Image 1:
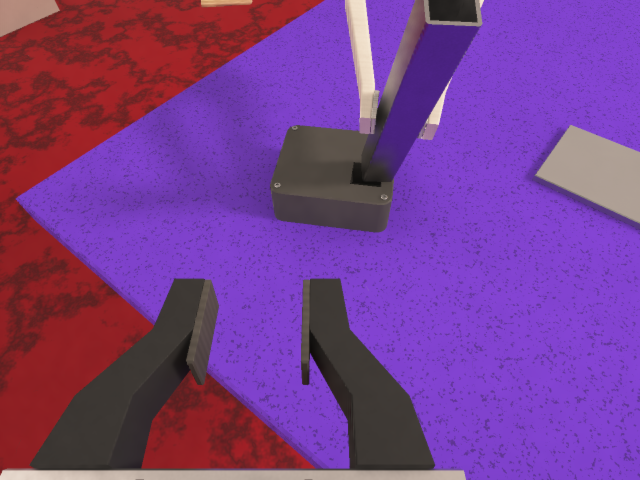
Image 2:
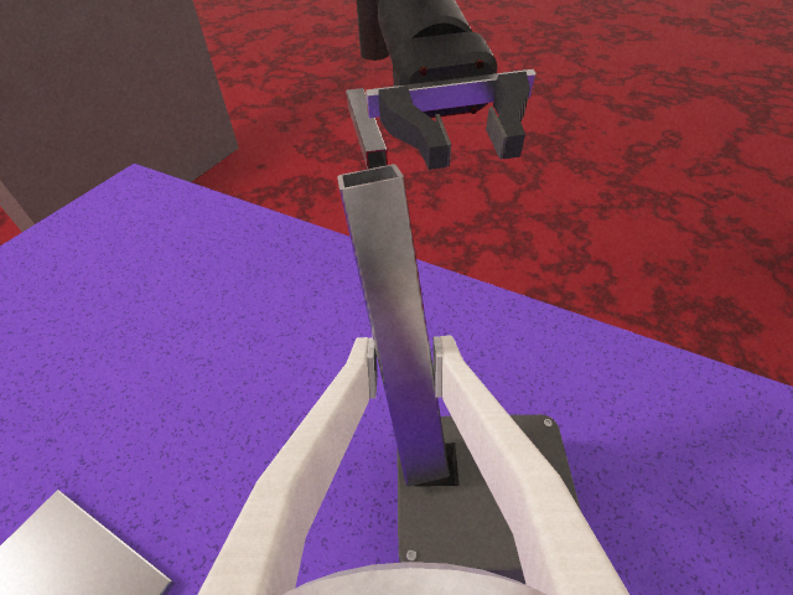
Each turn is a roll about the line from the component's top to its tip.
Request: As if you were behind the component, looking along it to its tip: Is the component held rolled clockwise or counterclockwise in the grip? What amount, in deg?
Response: Counterclockwise, 8.7°
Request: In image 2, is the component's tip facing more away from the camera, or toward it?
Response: Away
